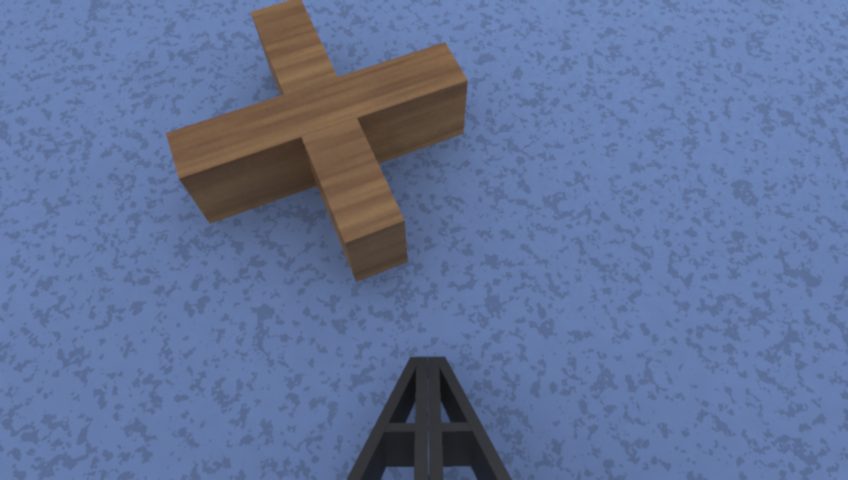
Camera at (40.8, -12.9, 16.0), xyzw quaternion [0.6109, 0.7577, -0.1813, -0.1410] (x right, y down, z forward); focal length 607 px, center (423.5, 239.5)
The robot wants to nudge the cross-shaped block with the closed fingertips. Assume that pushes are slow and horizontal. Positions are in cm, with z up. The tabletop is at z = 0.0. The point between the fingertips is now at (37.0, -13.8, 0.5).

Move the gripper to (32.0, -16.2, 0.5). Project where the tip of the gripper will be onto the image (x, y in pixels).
(383, 192)

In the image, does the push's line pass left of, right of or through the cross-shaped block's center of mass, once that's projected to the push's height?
Right of it

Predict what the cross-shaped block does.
It slides, and turns counterclockwise by about 10° (seen from above).
